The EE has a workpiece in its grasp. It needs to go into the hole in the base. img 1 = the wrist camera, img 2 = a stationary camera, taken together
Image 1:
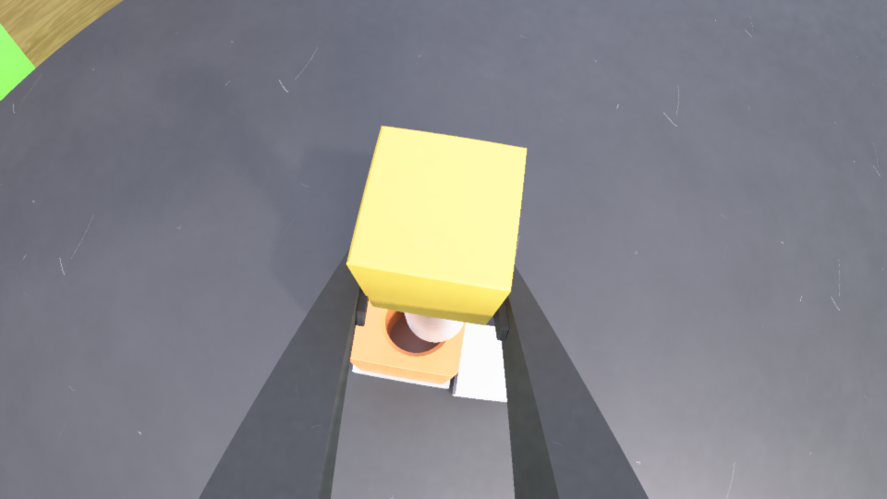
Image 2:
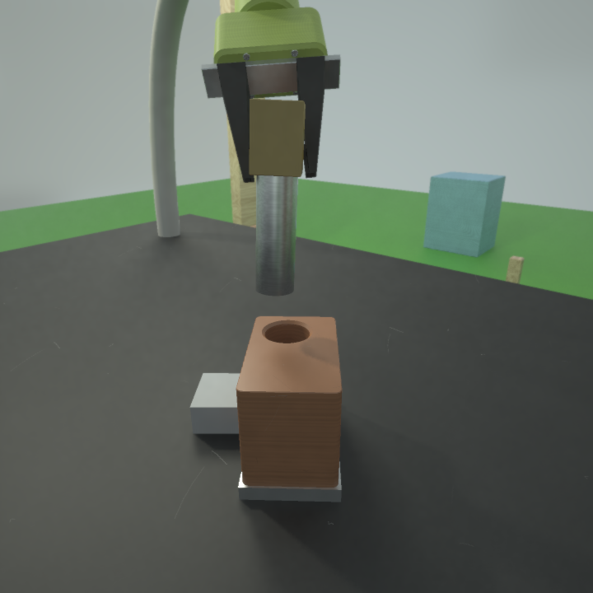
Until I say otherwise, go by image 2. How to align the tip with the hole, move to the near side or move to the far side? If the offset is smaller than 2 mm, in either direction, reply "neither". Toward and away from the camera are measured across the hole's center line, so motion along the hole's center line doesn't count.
neither
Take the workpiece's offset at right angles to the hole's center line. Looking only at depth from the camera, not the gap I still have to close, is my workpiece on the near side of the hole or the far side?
It's on the far side.
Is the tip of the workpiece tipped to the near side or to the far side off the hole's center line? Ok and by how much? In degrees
Near side, 2.2°
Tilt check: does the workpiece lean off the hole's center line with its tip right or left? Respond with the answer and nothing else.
Left
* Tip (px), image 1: [435, 312]
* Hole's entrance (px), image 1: [416, 321]
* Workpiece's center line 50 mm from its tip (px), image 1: [437, 284]
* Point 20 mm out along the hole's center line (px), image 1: [417, 312]
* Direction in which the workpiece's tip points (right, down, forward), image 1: [-0.03, 0.31, 0.95]
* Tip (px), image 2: [274, 289]
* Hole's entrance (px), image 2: [287, 331]
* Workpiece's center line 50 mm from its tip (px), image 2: [276, 213]
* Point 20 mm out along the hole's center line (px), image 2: [286, 304]
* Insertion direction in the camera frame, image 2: [0.00, 0.93, 0.37]
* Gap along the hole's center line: 30 mm
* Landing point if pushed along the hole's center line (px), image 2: [275, 330]
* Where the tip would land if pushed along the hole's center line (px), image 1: [432, 325]
